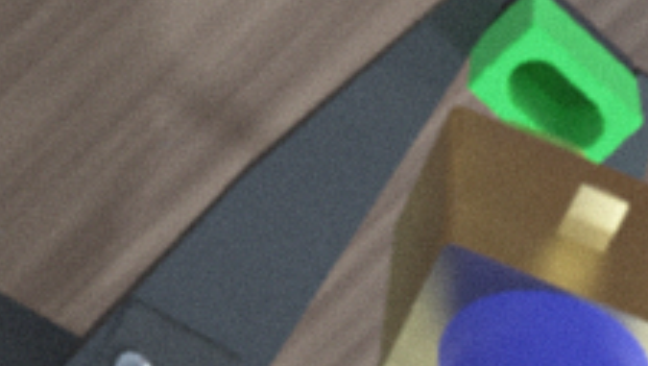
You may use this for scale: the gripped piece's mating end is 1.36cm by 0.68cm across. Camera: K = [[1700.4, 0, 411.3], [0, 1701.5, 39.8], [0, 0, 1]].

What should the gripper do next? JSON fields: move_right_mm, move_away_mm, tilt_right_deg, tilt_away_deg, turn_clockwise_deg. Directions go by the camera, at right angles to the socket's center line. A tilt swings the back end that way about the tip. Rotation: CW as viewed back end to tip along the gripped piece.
{"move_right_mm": 2.6, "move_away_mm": 0.6, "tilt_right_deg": -2, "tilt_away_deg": -2, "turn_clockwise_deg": 19}
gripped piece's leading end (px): (532, 156)
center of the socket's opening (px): (554, 105)
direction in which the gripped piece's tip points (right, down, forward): [0.04, -0.34, 0.94]
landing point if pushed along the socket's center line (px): (533, 100)
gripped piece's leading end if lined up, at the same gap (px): (555, 161)
